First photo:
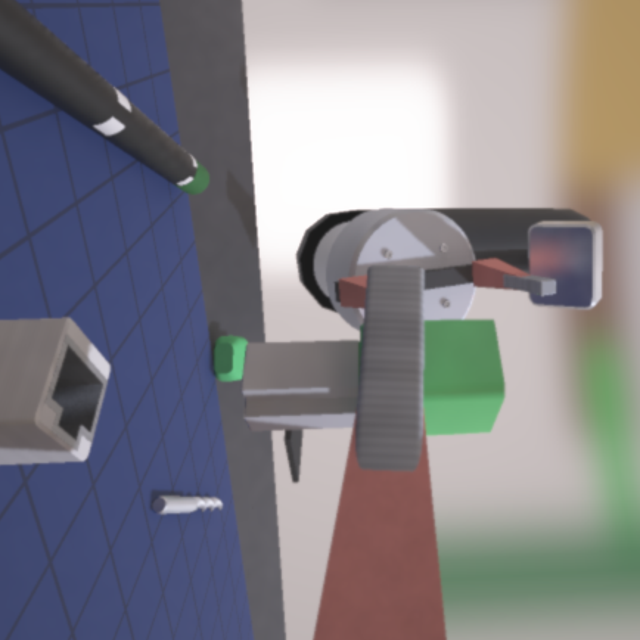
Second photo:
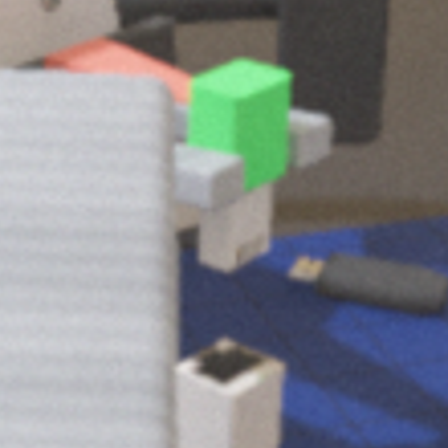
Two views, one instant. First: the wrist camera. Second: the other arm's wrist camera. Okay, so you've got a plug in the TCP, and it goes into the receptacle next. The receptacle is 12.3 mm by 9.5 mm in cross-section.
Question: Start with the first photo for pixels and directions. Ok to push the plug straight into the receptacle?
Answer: Yes. It's lined up and straight, so slide it straight in.
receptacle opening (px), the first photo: (79, 390)
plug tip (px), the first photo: (250, 384)
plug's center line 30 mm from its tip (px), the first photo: (470, 377)
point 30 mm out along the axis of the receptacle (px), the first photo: (304, 381)
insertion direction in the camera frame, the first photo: [-1.00, 0.03, -0.05]
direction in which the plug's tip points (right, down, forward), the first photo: [-1.00, 0.02, -0.05]
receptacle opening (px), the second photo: (229, 365)
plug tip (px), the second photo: (233, 255)
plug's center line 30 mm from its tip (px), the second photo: (239, 95)
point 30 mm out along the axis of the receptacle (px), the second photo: (236, 218)
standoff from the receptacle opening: 22.7 mm
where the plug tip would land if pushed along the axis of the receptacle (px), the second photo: (228, 365)
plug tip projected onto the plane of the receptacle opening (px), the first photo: (79, 391)
